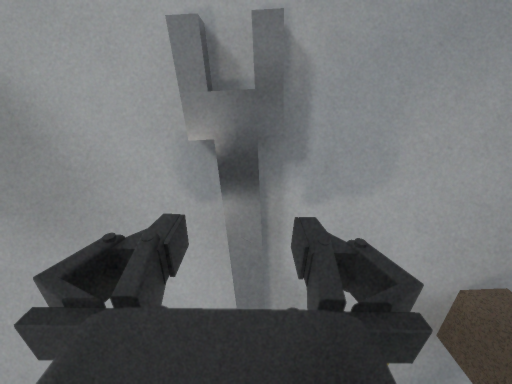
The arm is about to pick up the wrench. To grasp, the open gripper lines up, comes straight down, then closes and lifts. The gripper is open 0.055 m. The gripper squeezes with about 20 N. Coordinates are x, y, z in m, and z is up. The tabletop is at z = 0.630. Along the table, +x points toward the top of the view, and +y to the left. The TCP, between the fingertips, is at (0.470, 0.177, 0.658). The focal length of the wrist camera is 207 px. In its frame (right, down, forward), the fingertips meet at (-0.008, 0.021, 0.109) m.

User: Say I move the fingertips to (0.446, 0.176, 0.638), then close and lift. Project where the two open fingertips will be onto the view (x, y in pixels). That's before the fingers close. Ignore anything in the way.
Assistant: (201, 242) and (285, 244)

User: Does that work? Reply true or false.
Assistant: true
